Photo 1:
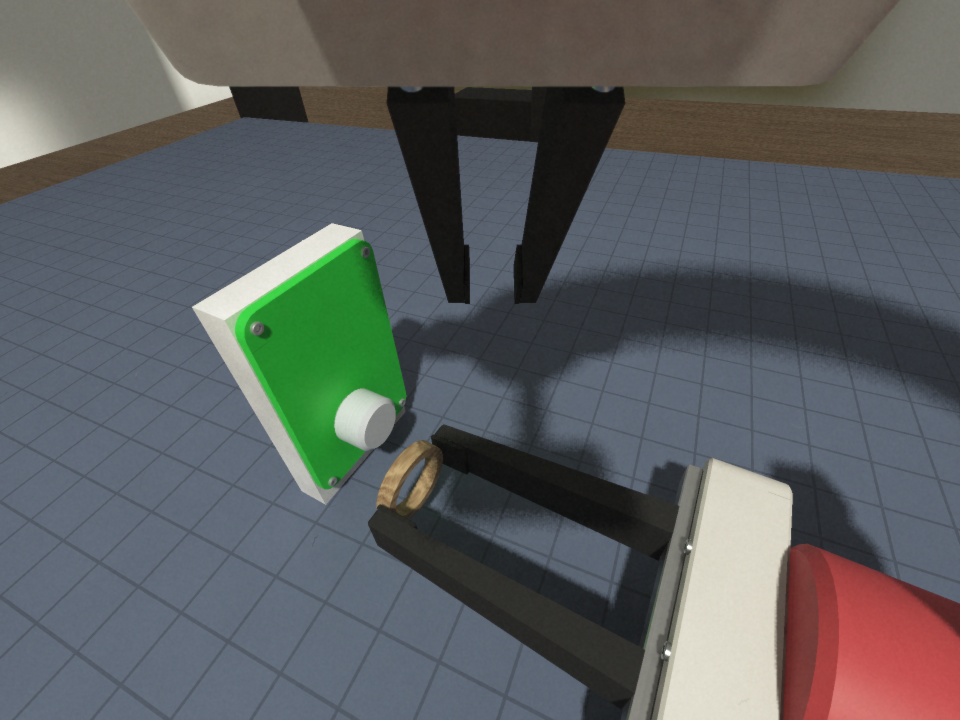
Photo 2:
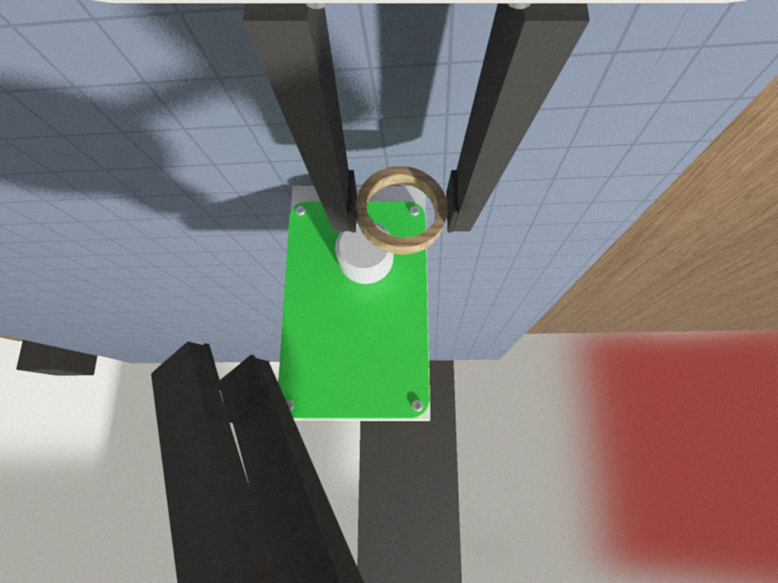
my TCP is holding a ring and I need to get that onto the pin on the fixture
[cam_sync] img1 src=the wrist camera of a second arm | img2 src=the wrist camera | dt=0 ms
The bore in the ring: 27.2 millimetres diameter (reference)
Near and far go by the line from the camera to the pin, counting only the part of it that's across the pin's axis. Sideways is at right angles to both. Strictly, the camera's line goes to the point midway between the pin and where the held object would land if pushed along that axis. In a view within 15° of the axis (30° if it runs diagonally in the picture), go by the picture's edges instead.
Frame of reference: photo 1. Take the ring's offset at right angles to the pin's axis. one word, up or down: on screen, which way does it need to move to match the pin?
up
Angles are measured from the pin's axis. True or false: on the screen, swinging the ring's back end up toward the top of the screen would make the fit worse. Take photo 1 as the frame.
False
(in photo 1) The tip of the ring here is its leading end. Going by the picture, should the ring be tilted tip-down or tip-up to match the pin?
tip-down
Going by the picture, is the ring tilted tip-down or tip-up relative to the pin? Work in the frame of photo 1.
tip-up
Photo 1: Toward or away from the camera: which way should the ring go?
Away from the camera
